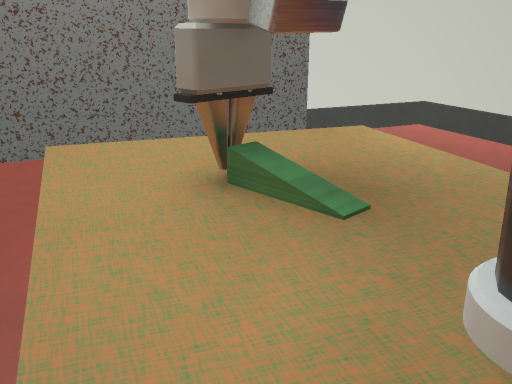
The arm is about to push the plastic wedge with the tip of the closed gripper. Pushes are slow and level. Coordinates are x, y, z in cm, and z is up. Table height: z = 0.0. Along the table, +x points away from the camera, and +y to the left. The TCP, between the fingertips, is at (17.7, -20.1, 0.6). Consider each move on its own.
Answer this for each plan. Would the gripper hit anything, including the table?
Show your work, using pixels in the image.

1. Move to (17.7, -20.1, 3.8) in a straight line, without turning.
Path of the gripper's tip: (226, 168) to (226, 131)
Height above the table: 0.6 cm to 3.8 cm
Nothing is in the way.
Answer: No.

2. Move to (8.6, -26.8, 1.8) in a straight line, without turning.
Path of the gripper's tip: (226, 168) to (315, 187)
Height above the table: 0.6 cm to 1.8 cm
After 1.3 cm, a finger hits the plastic wedge at (249, 142).
Answer: Yes.
